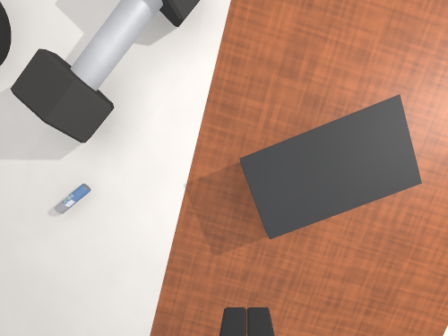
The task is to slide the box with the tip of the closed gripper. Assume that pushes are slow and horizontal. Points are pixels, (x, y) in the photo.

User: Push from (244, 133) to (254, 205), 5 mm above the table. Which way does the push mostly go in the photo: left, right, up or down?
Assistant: down

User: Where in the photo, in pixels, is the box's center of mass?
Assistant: (322, 173)

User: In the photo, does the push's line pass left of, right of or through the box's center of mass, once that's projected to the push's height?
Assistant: Left of it

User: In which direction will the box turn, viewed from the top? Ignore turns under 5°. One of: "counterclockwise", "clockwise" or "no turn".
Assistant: counterclockwise
